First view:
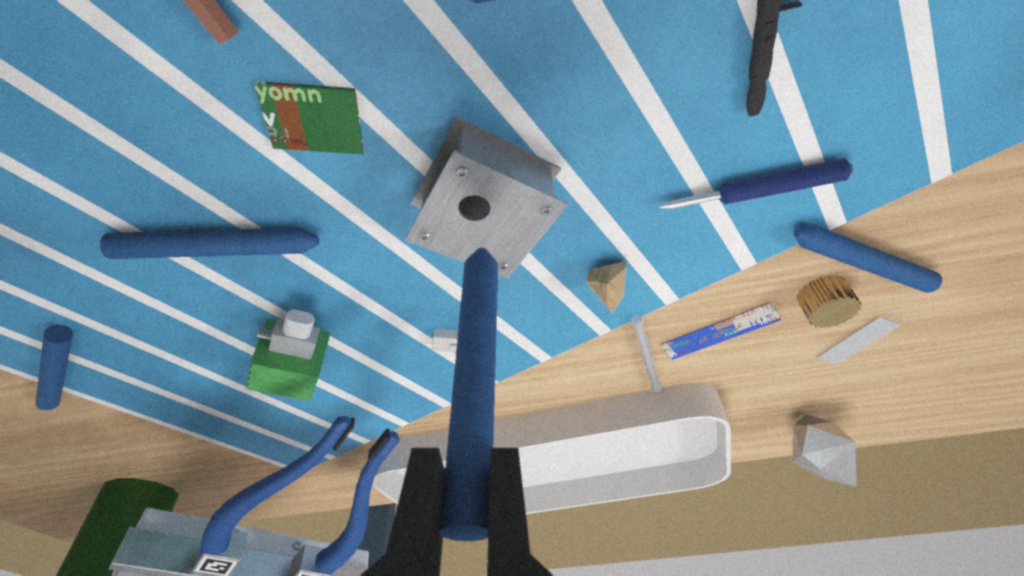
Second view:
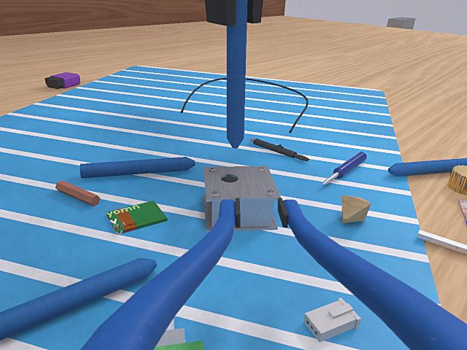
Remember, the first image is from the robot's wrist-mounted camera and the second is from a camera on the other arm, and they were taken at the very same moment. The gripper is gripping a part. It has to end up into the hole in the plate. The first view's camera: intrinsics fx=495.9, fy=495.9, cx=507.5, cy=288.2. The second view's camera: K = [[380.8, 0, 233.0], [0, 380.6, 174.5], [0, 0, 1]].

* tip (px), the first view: (482,251)
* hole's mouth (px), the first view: (474,208)
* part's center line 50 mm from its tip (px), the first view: (474,385)
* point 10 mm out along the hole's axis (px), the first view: (473,226)
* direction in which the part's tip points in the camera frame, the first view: [0.01, -0.74, 0.68]
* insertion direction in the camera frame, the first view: [-0.03, -0.73, 0.68]
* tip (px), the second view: (235,147)
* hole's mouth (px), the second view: (229,178)
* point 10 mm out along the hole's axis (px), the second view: (230,164)
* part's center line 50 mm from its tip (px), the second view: (236,65)
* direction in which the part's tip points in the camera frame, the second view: [-0.01, 0.87, 0.48]
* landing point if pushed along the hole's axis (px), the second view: (233,177)
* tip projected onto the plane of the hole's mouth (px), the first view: (482,210)
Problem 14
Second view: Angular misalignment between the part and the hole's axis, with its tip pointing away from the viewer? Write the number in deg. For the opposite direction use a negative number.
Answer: 1.5
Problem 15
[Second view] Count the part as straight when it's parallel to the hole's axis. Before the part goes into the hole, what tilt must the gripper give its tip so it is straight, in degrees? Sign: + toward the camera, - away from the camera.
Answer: +1.5°
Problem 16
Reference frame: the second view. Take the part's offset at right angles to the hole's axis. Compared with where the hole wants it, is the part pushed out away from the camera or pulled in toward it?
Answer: Pushed out
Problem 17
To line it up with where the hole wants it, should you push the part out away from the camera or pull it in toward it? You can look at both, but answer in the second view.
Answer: Pull in
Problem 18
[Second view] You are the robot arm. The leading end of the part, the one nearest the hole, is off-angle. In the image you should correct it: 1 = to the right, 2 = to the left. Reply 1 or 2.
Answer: 2
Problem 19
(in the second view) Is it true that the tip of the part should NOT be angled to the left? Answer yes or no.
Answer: no
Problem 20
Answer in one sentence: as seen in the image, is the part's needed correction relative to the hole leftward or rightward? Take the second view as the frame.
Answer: Its needed correction is leftward.
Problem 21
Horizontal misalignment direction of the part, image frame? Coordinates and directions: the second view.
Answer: right
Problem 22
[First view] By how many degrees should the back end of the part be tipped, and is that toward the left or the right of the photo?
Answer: 2.1°, toward the right.
